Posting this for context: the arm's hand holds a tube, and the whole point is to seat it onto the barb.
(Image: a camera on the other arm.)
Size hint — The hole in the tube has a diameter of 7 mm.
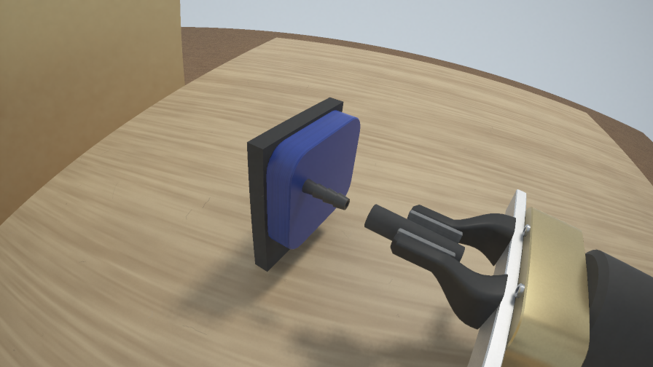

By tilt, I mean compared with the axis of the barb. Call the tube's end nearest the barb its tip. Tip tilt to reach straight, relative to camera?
4.0° away from the camera.
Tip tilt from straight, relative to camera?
4.0° toward the camera.
